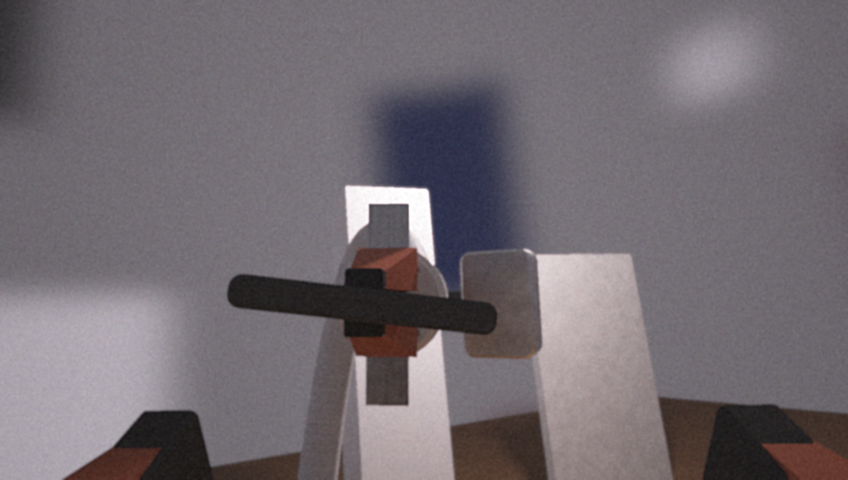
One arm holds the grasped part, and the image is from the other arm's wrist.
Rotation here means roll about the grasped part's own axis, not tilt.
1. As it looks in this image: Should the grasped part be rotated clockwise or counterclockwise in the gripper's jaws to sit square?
Counterclockwise

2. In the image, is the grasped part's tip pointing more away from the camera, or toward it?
Toward
